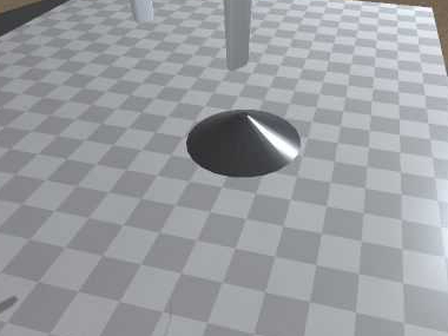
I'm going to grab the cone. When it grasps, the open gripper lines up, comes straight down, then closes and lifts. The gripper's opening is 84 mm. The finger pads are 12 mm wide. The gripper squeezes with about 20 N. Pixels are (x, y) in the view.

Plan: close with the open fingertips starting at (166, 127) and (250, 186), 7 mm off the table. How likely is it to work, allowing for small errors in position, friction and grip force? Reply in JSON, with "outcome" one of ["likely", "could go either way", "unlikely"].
{"outcome": "unlikely"}
